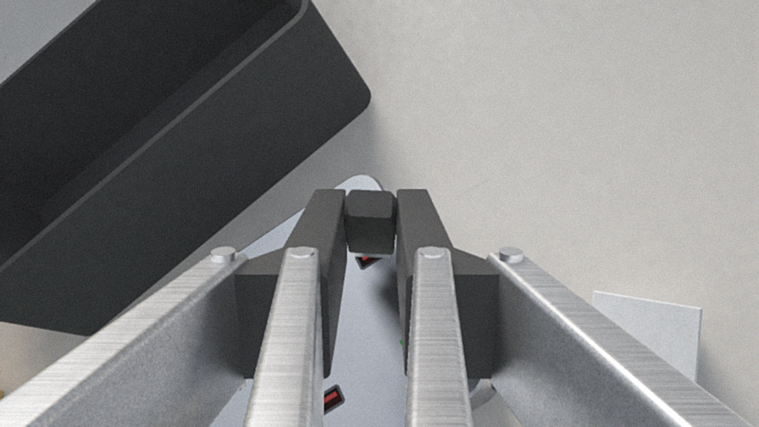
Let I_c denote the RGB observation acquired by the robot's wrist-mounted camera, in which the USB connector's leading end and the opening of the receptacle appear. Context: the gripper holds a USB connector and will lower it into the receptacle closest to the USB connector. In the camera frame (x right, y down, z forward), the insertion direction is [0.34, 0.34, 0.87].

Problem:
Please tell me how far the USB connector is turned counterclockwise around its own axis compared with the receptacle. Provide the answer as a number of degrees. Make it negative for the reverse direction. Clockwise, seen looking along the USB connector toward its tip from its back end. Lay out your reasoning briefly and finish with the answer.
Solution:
Across its tip, its midline runs from (354, 250) to (390, 251)
Matched to the receptacle, that would run from (356, 259) to (388, 242)
So it's rolled about 31° clockwise
So: -31

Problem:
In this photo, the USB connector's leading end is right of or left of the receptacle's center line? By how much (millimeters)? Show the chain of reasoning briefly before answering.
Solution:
Tip at (372, 250), receptacle at (374, 252)
Gap along the axis ≈ 2.1 mm
Pushed straight in, it lands at (374, 252)
Its miss has a component of 0.0 px left
Scale that way ≈ 2.79 px/mm
Offset = 0.0 / 2.79 = 0.0 mm
So: 0.0 mm

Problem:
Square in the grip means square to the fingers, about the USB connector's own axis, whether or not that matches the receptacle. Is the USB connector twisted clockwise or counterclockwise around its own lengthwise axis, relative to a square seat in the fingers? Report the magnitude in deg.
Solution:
3 deg clockwise

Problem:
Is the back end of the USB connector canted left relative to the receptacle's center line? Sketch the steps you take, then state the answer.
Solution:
Tip at (372, 250)
30 mm back along its center line: (371, 219)
If it were straight, that would be at (335, 221)
The difference has a component of 33.6 px right
At about 3.28 px/mm, that's 33.6 / 3.28 = 10.2 mm
Its back end leans asin(10.2 / 30) = 20° that way, so its tip points left
So: No

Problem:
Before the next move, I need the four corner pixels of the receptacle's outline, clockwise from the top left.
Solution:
(356, 256), (386, 237), (392, 248), (362, 268)

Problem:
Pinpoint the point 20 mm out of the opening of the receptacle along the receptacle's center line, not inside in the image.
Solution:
(351, 234)
